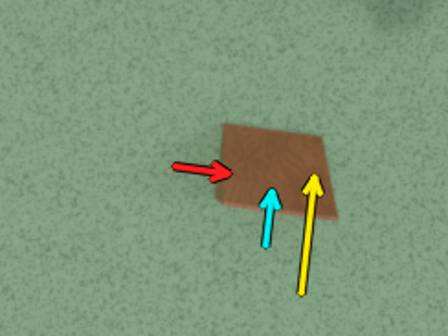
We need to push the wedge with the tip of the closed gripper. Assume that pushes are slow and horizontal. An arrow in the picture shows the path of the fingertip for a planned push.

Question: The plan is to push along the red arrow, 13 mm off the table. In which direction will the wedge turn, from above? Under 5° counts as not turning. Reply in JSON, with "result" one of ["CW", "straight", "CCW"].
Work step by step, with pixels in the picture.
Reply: The push goes from [175, 166] to [228, 173].
In the picture, it goes mostly right.
The center of mass is at [271, 179].
The push's line passes through the center of mass.
Pushing right, through the center of mass, slides it with almost no turn.
Answer: {"result": "straight"}
